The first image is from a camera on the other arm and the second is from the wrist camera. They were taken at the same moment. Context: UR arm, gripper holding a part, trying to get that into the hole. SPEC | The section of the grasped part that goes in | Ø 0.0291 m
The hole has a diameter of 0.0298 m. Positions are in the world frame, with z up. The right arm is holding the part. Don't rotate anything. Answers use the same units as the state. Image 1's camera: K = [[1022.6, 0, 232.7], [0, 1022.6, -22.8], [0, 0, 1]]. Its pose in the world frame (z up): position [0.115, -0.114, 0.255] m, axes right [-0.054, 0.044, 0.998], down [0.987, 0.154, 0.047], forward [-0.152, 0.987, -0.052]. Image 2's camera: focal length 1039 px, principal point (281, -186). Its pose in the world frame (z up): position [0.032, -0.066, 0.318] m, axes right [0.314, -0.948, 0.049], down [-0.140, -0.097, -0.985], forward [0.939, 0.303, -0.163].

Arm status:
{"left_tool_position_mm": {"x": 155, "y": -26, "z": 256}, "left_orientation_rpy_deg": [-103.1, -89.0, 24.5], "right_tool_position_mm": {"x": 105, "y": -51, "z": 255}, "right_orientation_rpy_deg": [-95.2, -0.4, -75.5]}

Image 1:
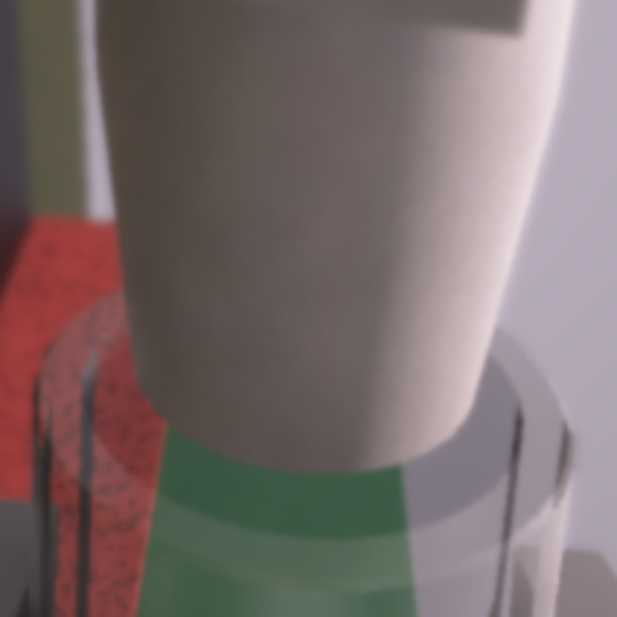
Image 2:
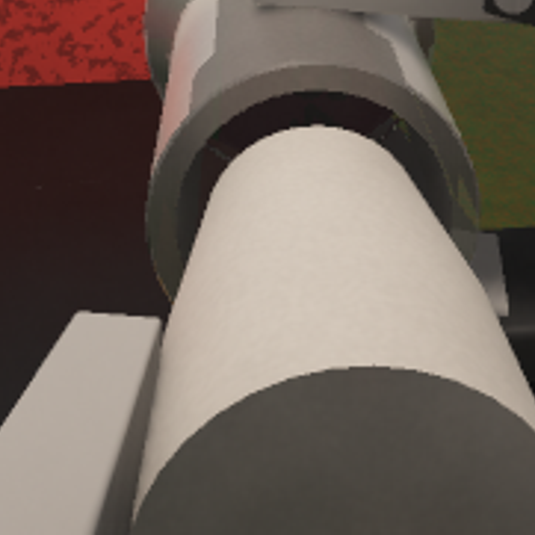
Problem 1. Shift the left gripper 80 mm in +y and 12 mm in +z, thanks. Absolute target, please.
{"x": 155, "y": 54, "z": 268}
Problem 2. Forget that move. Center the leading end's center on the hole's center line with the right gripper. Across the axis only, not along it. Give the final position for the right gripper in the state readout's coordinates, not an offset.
{"x": 105, "y": -51, "z": 255}
